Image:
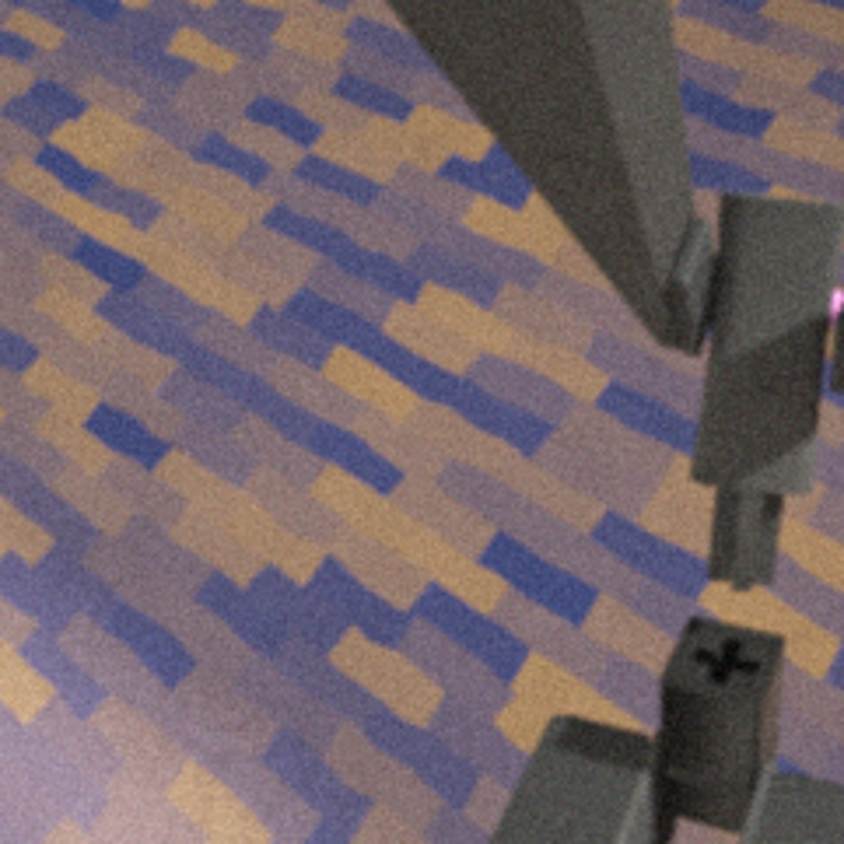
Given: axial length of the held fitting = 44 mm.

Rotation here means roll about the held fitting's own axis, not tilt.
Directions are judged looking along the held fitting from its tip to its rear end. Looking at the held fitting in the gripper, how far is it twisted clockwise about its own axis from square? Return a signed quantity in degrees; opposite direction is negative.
16

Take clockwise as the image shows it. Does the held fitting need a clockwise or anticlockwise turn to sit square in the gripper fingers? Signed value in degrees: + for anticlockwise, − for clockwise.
-16

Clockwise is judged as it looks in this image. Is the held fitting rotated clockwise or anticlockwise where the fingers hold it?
Anticlockwise
